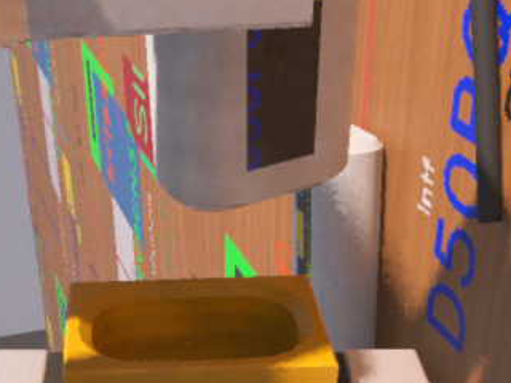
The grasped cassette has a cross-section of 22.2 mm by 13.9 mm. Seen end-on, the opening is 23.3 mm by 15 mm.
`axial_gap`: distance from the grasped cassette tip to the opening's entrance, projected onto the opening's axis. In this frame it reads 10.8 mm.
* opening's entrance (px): [194, 319]
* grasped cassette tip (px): [251, 175]
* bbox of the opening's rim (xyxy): [90, 286, 300, 355]
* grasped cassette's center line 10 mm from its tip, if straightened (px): [254, 88]
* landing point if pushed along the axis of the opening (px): [248, 260]

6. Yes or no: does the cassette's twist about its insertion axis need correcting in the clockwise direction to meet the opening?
Yes

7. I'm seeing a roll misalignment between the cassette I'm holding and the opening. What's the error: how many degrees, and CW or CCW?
20° CCW

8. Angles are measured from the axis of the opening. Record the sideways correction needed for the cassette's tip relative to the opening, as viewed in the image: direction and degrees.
Left, 2°

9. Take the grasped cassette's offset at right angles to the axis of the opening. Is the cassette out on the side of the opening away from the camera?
Yes

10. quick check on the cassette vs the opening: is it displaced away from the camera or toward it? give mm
away from the camera, 14.8 mm

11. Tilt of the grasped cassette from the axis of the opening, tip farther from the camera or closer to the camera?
farther
